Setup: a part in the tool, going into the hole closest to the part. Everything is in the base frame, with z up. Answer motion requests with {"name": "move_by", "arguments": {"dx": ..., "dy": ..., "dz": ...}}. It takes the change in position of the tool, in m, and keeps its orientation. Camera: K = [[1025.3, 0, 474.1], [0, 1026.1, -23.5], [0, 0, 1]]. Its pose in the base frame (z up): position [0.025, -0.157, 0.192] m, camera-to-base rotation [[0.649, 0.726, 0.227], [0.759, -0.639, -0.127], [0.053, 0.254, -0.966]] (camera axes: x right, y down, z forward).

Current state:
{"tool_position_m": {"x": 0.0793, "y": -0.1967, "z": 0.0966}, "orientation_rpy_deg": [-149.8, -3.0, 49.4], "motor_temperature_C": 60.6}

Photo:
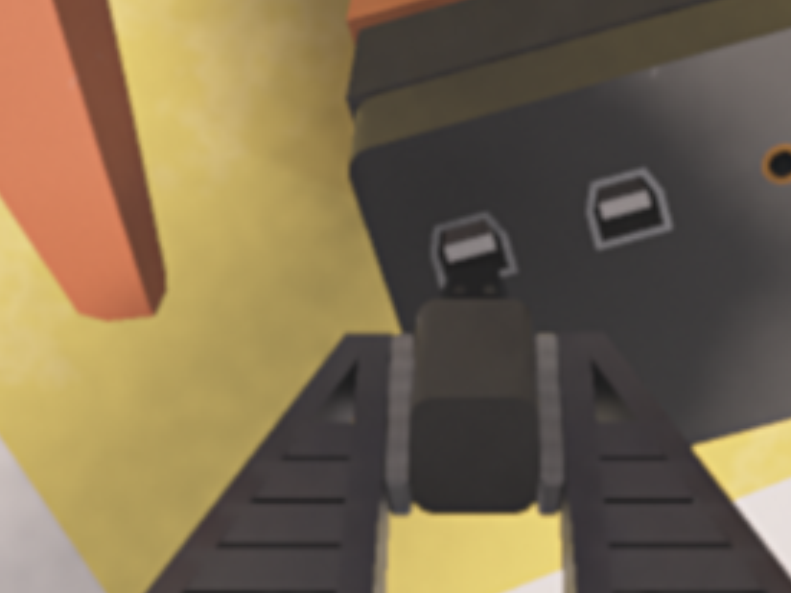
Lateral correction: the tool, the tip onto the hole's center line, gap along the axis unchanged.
{"name": "move_by", "arguments": {"dx": 0.0000, "dy": 0.0000, "dz": 0.0000}}
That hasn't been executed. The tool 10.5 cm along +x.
{"name": "move_by", "arguments": {"dx": 0.1050, "dy": 0.0000, "dz": 0.0000}}
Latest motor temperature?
60.6 C
